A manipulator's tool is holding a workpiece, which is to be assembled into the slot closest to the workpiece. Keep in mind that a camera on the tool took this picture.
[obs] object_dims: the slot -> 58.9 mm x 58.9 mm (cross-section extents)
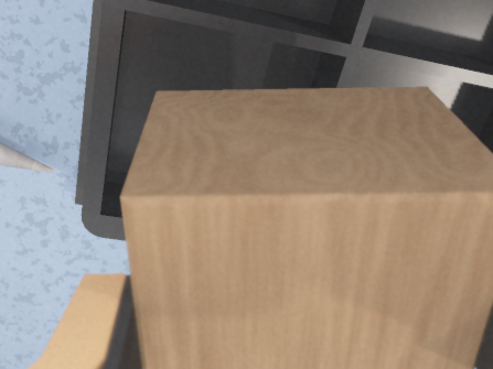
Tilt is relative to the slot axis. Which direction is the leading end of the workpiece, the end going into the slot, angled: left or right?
right
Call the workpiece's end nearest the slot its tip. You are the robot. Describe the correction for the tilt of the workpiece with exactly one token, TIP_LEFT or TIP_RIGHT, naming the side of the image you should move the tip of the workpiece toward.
TIP_LEFT
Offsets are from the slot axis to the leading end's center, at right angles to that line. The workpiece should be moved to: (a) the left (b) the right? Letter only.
a
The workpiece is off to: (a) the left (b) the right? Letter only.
b
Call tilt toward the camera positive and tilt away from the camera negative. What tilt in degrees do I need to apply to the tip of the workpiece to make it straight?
+2.7°
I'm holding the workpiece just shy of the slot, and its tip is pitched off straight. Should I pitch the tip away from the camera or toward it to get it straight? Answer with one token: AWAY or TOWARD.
TOWARD
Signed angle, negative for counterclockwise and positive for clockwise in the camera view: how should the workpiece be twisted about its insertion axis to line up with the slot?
13.6°
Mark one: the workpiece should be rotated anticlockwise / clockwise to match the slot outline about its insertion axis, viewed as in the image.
clockwise
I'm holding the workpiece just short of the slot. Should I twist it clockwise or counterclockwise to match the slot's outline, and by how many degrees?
Clockwise, 13.6 degrees.
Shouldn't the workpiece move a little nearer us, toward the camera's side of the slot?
Yes
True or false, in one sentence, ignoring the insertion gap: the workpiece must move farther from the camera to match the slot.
False, it must not move farther from the camera.
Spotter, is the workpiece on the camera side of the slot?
No
